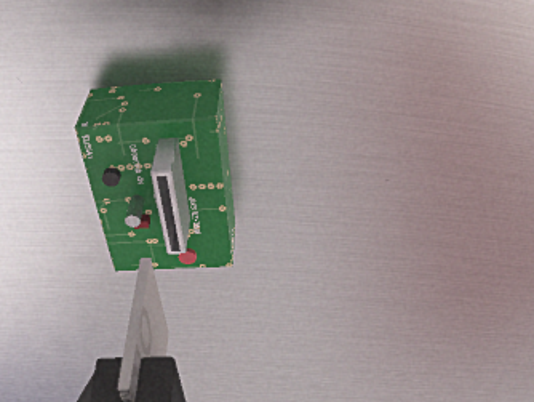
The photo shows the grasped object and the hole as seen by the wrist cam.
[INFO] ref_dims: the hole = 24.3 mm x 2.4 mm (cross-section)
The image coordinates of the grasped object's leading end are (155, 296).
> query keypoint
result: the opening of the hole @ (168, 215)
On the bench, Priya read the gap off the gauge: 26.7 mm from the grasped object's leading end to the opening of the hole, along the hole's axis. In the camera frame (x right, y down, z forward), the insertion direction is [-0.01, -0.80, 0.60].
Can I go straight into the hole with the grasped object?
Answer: Yes. It's lined up and straight, so slide it straight in.
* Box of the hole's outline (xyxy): [156, 175, 180, 251]
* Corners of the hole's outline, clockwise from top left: (156, 176), (166, 175), (180, 251), (171, 251)
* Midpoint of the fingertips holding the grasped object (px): (143, 382)
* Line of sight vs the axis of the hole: 42 degrees
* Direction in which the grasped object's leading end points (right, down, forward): [-0.01, -0.80, 0.60]
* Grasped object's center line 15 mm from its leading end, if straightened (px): (147, 352)
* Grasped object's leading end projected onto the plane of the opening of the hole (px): (168, 215)
